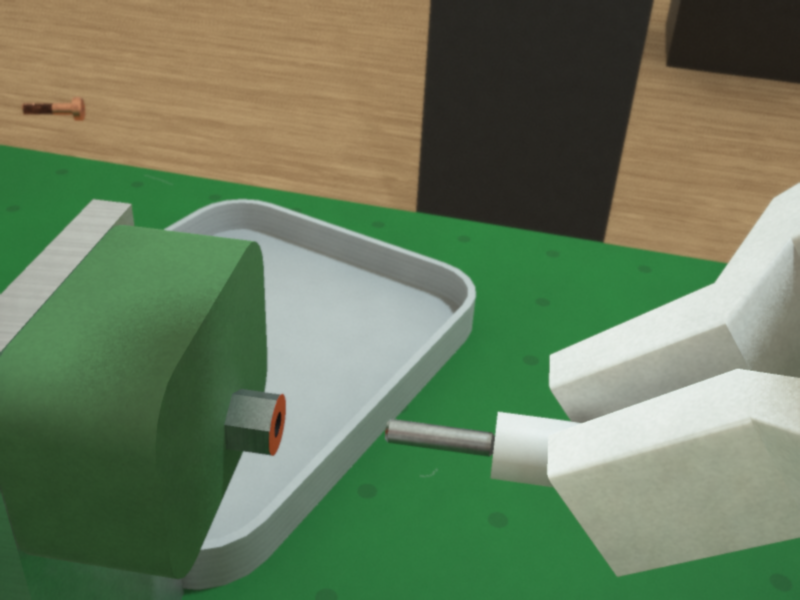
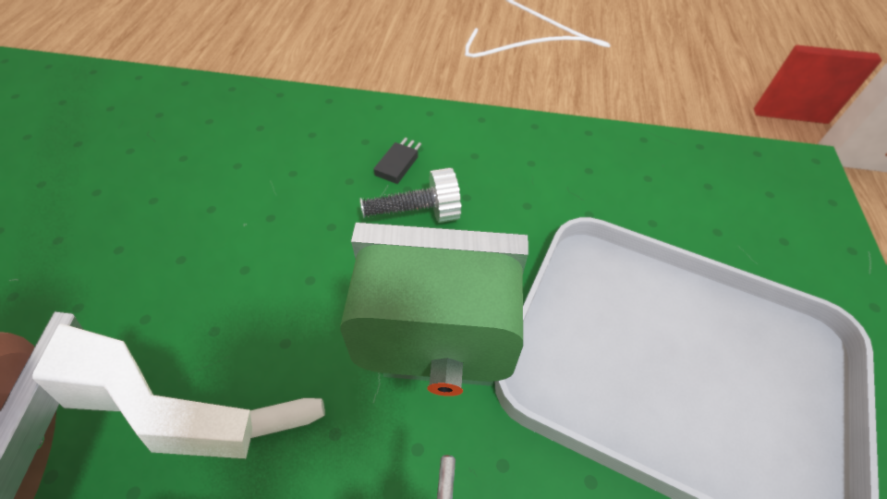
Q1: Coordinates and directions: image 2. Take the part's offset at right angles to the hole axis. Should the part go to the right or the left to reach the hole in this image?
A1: The left
